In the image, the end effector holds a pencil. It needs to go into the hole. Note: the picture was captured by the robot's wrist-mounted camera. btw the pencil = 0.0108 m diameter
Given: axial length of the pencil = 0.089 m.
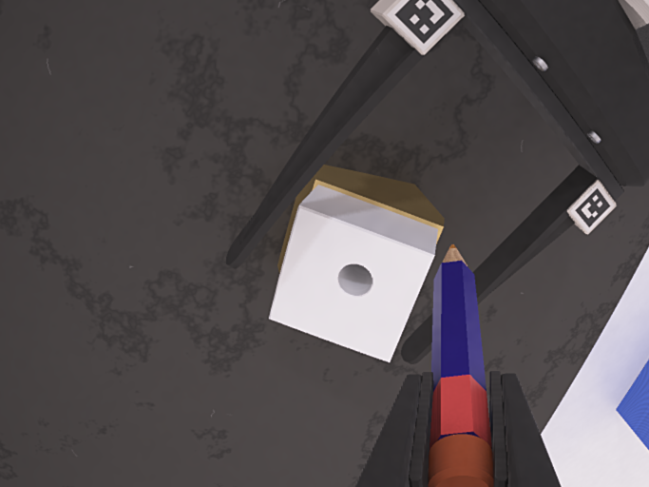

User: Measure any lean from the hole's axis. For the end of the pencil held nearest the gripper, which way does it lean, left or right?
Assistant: right
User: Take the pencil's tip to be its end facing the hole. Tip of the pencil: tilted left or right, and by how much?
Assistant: Left by 3.1°
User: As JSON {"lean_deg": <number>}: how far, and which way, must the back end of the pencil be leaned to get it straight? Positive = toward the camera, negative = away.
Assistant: {"lean_deg": 3.0}
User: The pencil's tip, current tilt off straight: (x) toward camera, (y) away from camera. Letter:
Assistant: x
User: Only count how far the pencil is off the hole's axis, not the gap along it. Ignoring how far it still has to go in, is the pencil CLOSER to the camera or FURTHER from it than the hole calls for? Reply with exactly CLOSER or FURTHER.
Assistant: CLOSER
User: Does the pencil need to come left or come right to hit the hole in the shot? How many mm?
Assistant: Left, 28 mm
